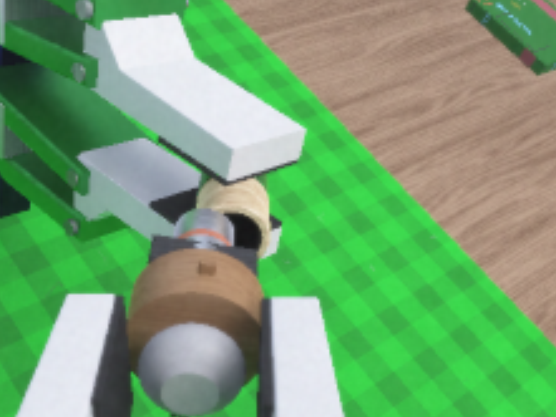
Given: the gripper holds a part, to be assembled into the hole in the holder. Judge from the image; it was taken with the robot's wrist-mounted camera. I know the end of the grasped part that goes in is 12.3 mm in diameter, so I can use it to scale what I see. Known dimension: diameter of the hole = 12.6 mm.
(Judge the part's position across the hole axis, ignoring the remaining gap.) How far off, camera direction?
2.0 mm too close to the camera.

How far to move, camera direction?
2.0 mm away from the camera.

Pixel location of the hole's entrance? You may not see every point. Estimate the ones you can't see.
(232, 238)

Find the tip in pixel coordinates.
(204, 232)

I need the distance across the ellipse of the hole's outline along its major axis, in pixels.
61

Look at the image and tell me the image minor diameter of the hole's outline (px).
51

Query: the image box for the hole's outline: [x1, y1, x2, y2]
[201, 212, 262, 262]

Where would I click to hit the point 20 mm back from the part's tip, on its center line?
(199, 292)

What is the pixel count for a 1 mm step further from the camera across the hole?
4.0

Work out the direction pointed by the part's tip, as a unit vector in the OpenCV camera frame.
[-0.01, -0.55, 0.83]

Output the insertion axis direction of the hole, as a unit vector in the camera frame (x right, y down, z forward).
[-0.01, -0.55, 0.83]

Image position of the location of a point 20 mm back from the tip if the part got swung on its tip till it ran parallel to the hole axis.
(199, 292)

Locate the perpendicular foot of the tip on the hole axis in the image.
(231, 242)

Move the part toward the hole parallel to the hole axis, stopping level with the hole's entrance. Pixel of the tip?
(204, 228)

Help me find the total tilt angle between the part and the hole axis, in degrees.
0
